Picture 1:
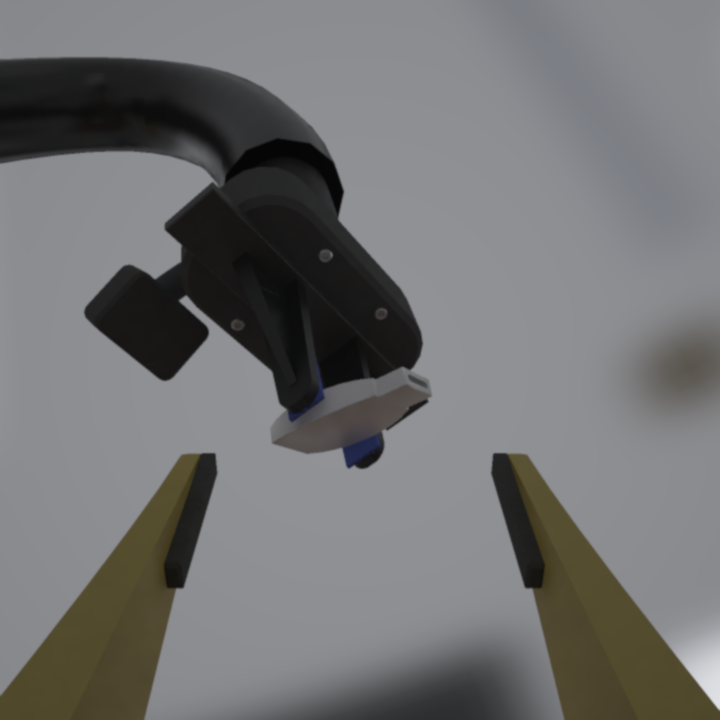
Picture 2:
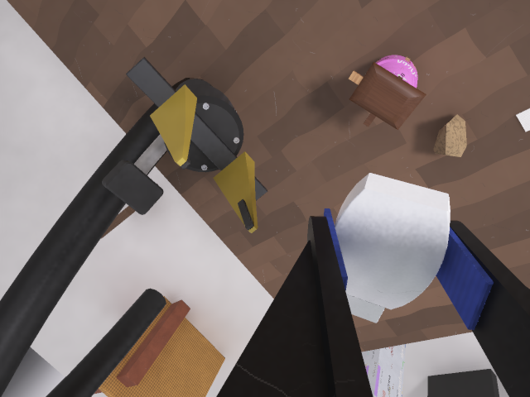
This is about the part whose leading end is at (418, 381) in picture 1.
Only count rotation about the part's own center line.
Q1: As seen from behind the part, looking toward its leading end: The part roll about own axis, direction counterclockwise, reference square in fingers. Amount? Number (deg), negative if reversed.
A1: -20
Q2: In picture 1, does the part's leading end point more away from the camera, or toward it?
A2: Toward
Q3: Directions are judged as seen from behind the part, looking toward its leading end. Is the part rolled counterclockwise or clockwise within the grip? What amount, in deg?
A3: Clockwise, 20°
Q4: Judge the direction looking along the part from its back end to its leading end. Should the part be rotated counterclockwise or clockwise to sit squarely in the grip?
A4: Counterclockwise
